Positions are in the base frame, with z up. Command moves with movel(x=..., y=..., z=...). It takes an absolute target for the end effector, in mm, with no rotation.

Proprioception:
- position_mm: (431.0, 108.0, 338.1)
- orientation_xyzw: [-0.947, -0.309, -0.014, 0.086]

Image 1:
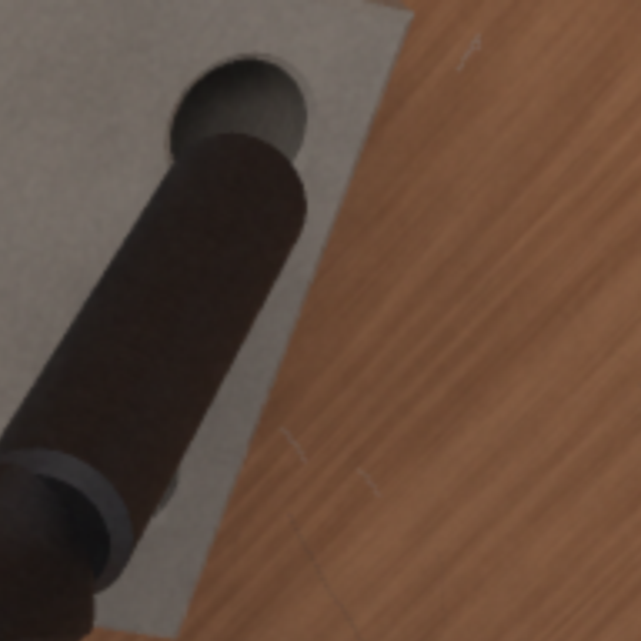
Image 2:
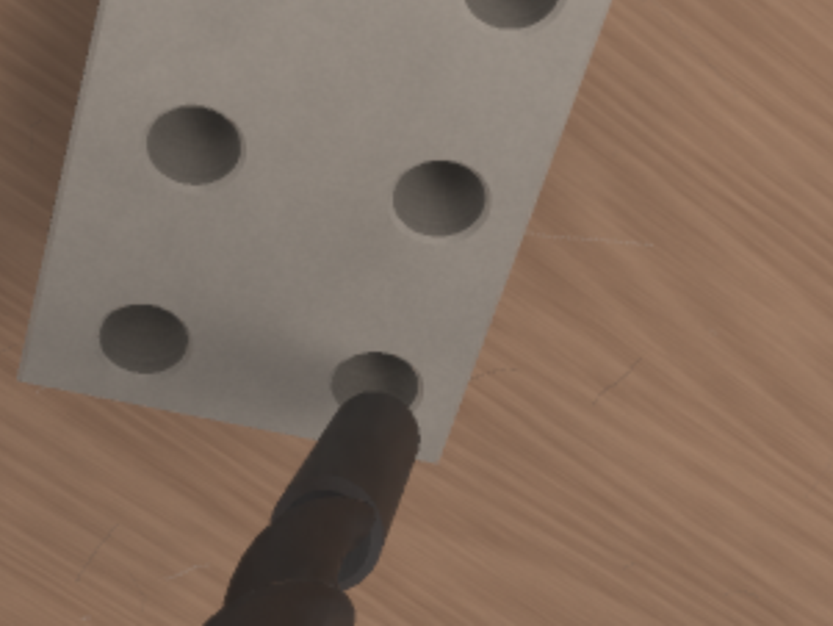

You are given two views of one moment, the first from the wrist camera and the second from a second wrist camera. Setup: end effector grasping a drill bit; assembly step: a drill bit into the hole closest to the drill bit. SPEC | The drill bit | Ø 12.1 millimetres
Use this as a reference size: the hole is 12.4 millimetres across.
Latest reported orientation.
[-0.947, -0.309, -0.014, 0.086]

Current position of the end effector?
(431.0, 108.0, 338.1)
